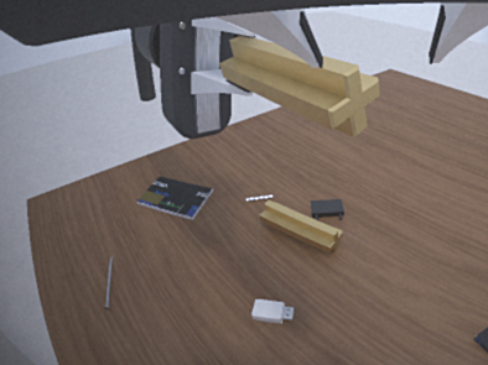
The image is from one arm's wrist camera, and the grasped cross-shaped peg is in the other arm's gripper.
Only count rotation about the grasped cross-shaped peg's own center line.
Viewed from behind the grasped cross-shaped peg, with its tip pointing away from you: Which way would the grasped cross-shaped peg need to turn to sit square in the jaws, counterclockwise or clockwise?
Counterclockwise
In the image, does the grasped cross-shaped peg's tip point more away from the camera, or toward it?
Toward
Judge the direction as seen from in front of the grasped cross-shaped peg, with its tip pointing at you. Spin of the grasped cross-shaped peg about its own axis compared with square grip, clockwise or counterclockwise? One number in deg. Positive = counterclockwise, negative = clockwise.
+19
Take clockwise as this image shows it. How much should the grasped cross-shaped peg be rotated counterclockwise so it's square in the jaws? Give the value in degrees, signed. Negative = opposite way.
-19
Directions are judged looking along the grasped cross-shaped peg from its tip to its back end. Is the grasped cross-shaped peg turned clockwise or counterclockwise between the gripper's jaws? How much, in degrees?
Counterclockwise, 19°
